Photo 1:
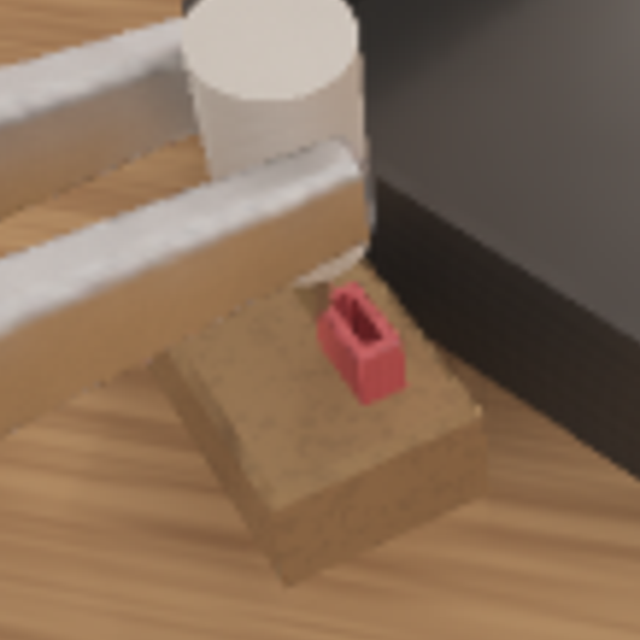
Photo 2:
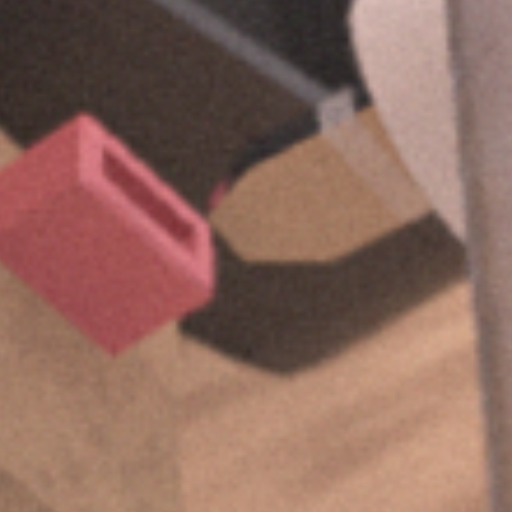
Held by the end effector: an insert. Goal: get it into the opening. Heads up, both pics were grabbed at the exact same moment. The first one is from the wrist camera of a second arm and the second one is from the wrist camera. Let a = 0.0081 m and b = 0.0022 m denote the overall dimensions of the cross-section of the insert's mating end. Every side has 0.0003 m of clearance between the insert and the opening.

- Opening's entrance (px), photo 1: (356, 318)
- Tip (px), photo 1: (310, 309)
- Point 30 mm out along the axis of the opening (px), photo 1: (330, 114)
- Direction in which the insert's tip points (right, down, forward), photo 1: [0.01, 0.57, 0.82]
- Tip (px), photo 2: (226, 233)
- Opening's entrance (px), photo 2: (151, 202)
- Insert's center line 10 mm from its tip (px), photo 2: (380, 155)
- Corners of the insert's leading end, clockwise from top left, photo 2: (206, 205), (246, 247), (247, 261), (206, 219)
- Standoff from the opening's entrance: 5 mm
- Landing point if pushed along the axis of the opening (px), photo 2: (157, 276)
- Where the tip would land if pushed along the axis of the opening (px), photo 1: (314, 339)
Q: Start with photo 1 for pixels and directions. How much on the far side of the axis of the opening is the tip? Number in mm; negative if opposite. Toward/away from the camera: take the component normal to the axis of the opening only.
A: -2
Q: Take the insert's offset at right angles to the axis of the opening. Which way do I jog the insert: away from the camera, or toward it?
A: away
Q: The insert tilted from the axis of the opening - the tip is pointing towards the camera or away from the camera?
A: Away
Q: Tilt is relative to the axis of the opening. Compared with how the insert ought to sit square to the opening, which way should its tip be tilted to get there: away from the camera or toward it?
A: Toward it
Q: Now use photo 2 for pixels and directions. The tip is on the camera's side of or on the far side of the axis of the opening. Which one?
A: Camera's side
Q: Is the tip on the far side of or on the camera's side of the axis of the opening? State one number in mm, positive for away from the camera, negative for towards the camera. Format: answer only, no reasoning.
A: -4
